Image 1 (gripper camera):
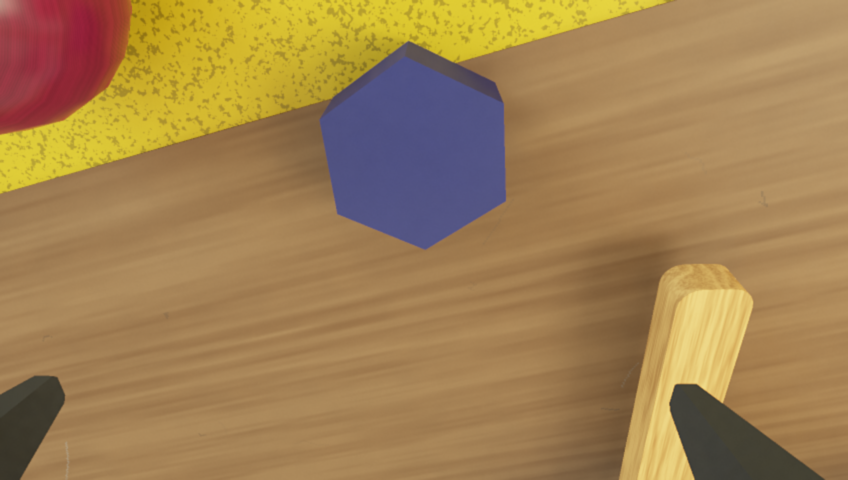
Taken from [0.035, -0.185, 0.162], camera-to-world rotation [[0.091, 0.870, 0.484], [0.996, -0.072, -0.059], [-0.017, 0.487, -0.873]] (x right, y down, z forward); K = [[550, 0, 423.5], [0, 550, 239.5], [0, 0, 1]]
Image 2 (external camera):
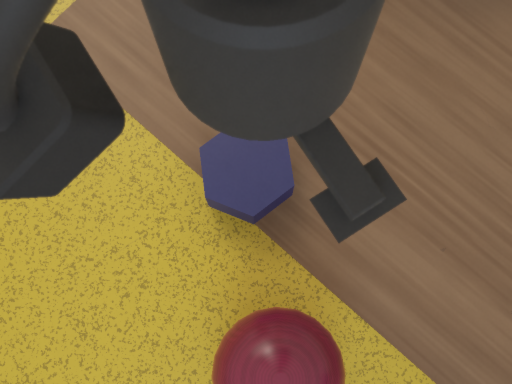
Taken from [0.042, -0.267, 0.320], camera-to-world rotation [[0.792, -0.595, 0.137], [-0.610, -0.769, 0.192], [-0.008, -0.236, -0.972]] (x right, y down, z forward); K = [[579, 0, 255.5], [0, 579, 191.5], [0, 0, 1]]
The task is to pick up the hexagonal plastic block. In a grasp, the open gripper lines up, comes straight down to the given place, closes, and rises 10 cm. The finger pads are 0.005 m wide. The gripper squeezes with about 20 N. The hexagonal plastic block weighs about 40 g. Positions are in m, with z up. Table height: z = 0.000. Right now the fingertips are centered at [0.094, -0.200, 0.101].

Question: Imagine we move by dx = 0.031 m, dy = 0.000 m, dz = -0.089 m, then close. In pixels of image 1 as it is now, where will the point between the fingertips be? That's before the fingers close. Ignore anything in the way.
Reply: [409, 259]

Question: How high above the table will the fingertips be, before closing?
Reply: 0.012 m

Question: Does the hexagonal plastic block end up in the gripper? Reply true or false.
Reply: false
